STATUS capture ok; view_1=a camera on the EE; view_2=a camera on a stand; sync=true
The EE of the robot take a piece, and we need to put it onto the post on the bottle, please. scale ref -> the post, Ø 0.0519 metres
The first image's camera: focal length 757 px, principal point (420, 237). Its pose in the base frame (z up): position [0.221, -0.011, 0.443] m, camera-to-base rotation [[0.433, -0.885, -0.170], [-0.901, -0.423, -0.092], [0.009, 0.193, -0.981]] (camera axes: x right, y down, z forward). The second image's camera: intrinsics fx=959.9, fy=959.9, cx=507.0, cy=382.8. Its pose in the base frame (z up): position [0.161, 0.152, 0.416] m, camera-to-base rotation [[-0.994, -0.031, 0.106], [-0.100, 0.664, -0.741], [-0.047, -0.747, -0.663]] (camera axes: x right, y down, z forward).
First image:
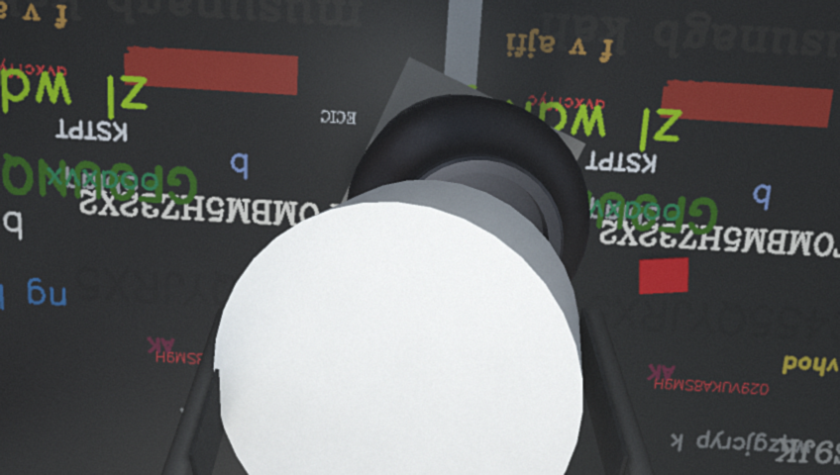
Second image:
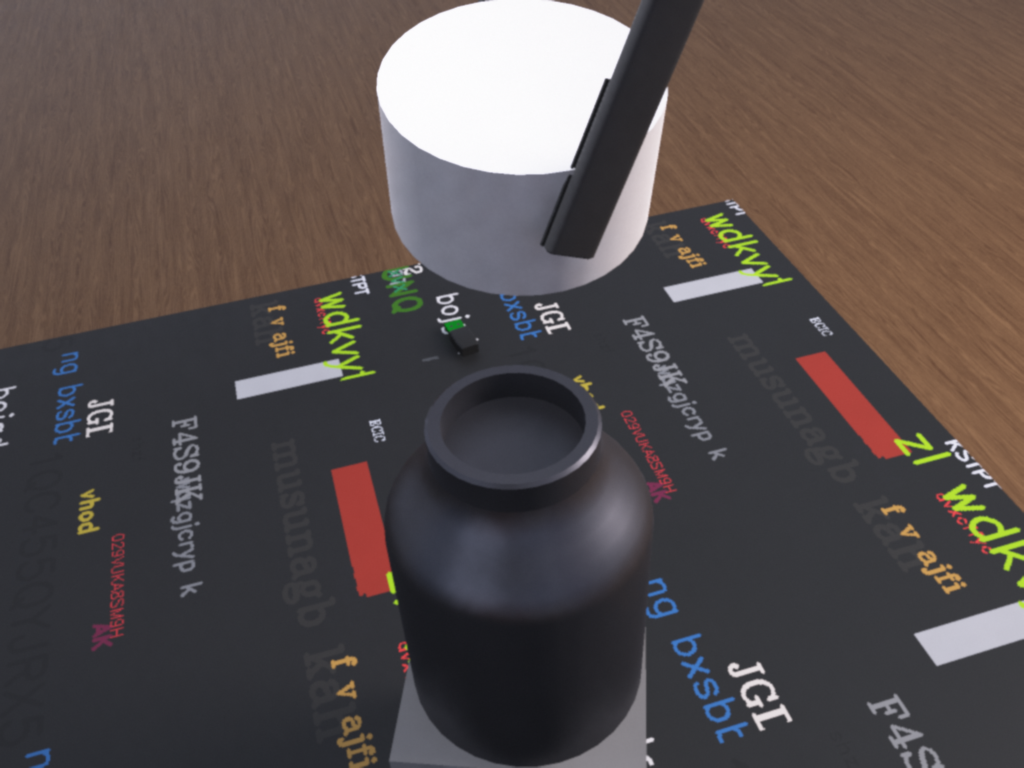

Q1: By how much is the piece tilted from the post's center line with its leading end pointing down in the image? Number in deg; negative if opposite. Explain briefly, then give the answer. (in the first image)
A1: Leading end at (427, 327)
30 mm back along its center line: (392, 384)
If it were straight, that would be at (431, 388)
The difference has a component of 2.8 px up in the image
At about 6.18 px/mm, that's 2.8 / 6.18 = 0.5 mm
Its tail end leans asin(0.5 / 30) = 1° that way, so its leading end points down in the image
=> 1
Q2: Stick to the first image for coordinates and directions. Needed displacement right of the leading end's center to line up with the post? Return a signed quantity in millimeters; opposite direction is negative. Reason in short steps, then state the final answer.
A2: Leading end at (427, 327), post at (477, 243)
Gap along the axis ≈ 81.9 mm
Pushed straight on, it lands at (422, 242)
Its miss has a component of 55.1 px left
Scale that way ≈ 3.36 px/mm
Offset = 55.1 / 3.36 = 16.4 mm
=> 16.4
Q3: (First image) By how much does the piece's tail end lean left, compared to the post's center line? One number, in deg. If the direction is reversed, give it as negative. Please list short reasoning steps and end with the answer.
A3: Leading end at (427, 327)
30 mm back along its center line: (392, 384)
If it were straight, that would be at (431, 388)
The difference has a component of 38.5 px left
At about 6.56 px/mm, that's 38.5 / 6.56 = 5.9 mm
Its tail end leans asin(5.9 / 30) = 11° that way, so its leading end points right
=> 11
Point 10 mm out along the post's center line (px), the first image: (480, 250)
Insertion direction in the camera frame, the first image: [-0.01, -0.19, 0.98]
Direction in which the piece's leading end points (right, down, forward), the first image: [0.19, -0.18, 0.97]
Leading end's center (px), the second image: (519, 202)
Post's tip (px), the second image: (512, 420)
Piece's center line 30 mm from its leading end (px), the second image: (522, 87)
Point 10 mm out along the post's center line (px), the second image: (511, 395)
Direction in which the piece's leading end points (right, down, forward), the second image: [-0.01, 0.61, 0.79]
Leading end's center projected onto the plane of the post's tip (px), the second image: (531, 458)
